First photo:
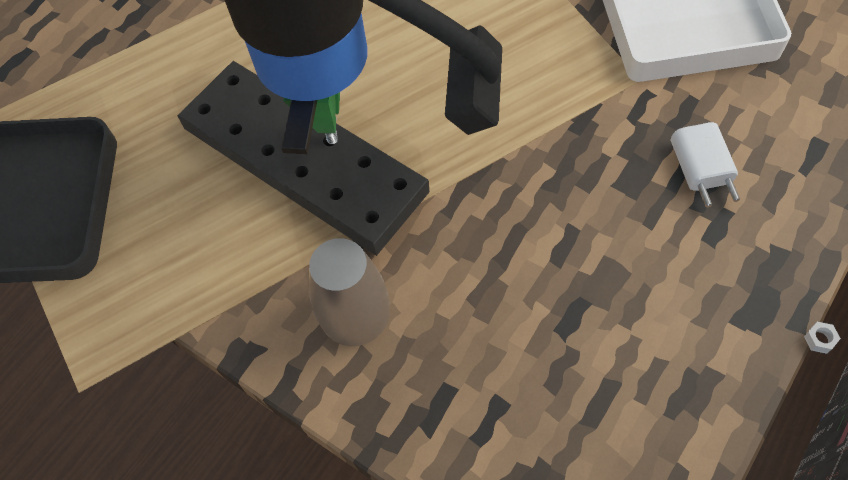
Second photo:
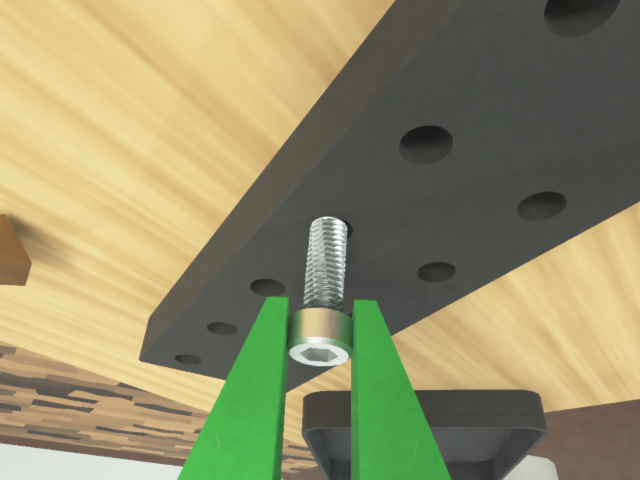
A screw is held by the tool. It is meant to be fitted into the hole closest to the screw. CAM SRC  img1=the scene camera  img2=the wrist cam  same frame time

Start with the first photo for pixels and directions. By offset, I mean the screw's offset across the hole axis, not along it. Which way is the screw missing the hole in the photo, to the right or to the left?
It's missing it to the right.

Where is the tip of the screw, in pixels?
(332, 139)

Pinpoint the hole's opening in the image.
(329, 140)

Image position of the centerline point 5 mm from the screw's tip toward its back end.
(331, 135)

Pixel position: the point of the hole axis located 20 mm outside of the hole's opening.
(325, 124)

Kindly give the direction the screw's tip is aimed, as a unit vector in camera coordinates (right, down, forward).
[0.05, 0.49, 0.87]

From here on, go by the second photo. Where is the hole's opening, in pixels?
(331, 230)

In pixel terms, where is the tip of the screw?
(328, 226)

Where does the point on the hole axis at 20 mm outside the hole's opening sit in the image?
(329, 313)

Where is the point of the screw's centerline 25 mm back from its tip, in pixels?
(320, 334)

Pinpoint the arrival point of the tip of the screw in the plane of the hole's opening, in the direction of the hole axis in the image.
(328, 225)

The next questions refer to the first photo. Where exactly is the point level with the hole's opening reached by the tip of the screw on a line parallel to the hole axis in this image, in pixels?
(332, 140)

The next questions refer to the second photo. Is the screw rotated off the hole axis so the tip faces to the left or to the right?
Right

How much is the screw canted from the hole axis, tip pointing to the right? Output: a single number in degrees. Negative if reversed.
+3
